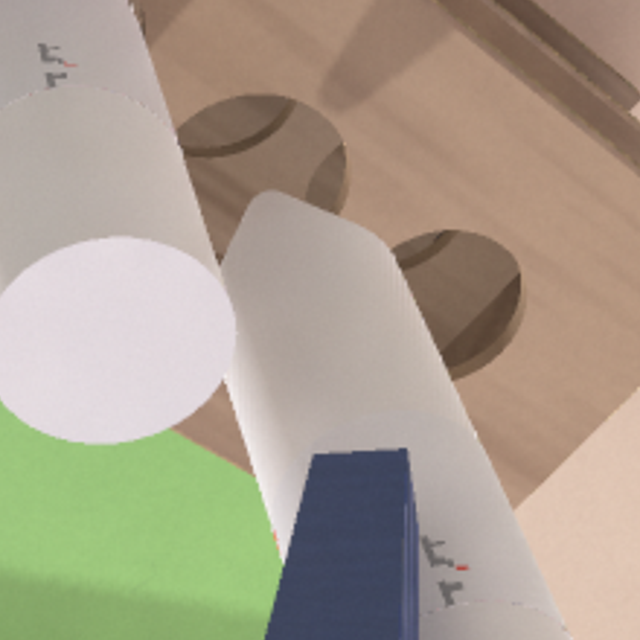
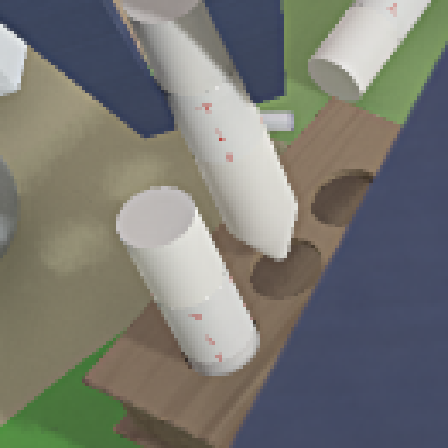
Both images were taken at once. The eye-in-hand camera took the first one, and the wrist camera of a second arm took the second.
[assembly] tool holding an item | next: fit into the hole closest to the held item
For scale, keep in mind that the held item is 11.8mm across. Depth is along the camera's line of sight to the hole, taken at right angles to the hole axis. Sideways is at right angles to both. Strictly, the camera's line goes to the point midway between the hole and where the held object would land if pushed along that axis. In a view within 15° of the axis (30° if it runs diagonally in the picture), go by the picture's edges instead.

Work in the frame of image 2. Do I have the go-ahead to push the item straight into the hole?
Yes. It's lined up and straight, so guide it straight in.

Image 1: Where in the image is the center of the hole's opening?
(253, 183)

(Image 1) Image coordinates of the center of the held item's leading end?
(270, 211)

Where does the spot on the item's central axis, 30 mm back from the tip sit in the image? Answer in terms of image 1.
(384, 503)

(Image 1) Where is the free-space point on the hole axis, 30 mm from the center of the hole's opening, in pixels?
(358, 462)

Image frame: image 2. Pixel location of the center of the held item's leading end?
(278, 253)

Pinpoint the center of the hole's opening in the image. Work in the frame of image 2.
(285, 268)

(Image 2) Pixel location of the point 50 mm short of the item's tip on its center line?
(184, 41)

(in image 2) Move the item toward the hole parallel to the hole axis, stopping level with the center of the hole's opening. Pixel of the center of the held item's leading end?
(285, 266)

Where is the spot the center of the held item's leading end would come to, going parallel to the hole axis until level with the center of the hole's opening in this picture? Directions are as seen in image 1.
(259, 181)
